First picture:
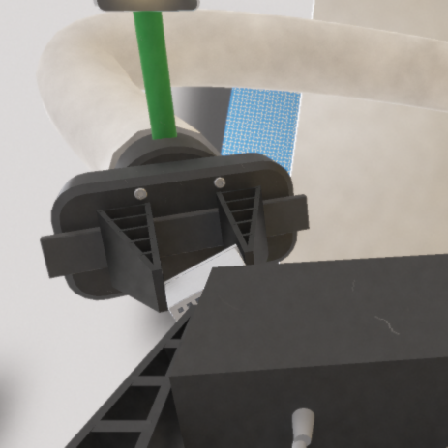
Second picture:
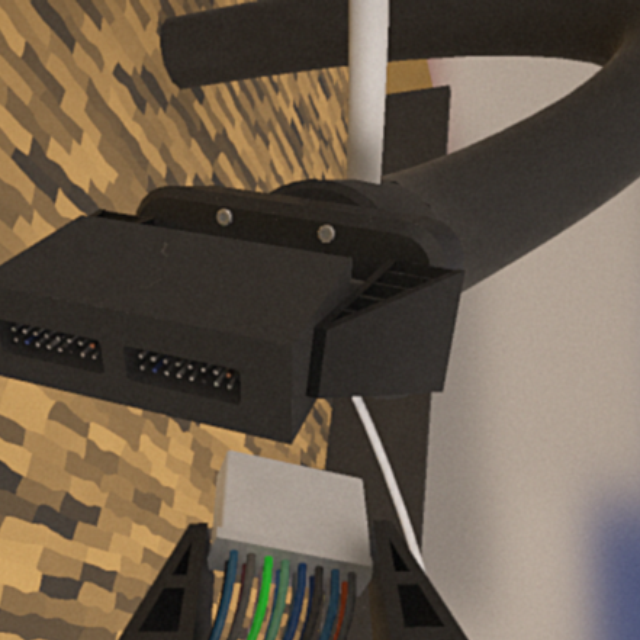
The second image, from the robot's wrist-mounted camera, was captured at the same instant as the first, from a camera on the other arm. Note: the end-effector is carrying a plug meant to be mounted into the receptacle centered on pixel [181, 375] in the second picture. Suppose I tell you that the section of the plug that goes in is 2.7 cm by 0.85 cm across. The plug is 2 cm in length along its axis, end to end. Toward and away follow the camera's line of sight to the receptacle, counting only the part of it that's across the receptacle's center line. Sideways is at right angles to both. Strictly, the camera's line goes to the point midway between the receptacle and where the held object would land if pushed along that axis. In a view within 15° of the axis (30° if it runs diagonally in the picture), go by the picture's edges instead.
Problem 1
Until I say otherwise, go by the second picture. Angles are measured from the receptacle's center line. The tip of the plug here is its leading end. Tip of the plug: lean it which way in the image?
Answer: Right
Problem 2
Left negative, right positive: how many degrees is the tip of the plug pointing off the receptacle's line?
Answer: -21°
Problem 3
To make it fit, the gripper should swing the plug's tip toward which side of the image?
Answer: Right
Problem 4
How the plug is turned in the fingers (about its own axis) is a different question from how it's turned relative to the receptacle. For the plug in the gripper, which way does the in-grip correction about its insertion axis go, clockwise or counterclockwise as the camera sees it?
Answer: counterclockwise
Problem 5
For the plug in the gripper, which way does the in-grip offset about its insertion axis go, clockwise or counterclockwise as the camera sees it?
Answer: clockwise
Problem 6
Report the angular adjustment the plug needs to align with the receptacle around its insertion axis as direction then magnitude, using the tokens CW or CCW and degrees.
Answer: CCW 19
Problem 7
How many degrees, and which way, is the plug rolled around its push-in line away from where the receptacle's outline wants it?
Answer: 19° clockwise.
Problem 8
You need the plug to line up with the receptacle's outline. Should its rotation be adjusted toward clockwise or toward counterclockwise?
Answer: It should be adjusted toward counterclockwise.
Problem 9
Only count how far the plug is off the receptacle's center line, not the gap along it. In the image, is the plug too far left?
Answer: No
